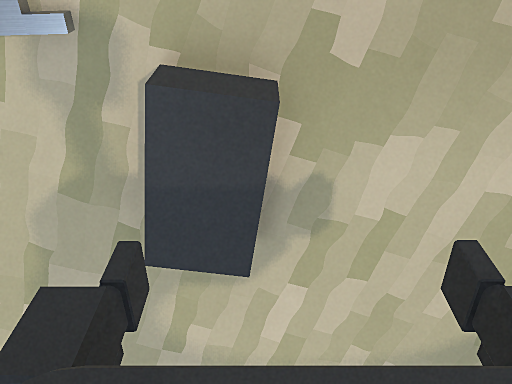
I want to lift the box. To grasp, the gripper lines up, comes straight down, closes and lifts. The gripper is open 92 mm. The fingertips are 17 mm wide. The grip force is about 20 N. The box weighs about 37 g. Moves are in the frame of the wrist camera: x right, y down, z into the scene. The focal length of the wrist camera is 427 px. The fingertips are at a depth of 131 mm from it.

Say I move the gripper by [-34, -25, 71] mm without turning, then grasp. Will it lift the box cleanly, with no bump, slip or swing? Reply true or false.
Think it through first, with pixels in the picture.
Open fingertips: [111, 187] and [306, 186]
Their height above the table: 21 mm
Way in: clear.
The fingers overlap it by 8 mm from their tips.
Width at the pads: 56 mm
Once gripped, the pads press on it about 10° from head-on.
Weight: about 37 g
Center of mass: [207, 177], 1 mm horizontally from the middle of where it's gripped
The pads can hold that.
Answer: true
